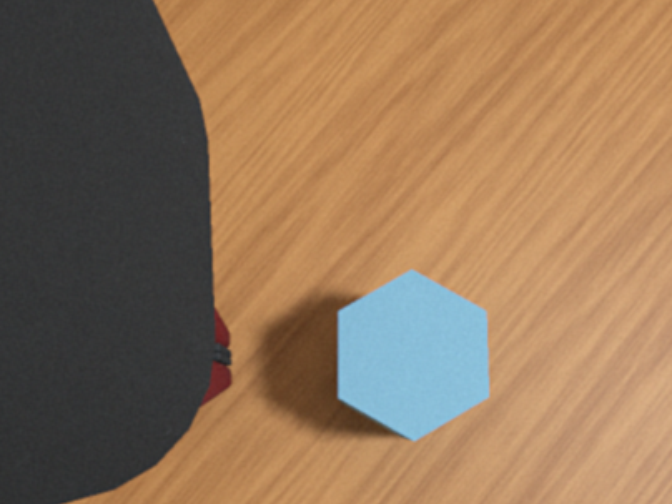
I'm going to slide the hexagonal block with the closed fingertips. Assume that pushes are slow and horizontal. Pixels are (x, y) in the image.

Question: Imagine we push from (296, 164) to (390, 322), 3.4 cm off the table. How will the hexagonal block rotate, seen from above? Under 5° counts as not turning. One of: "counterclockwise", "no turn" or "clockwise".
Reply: no turn
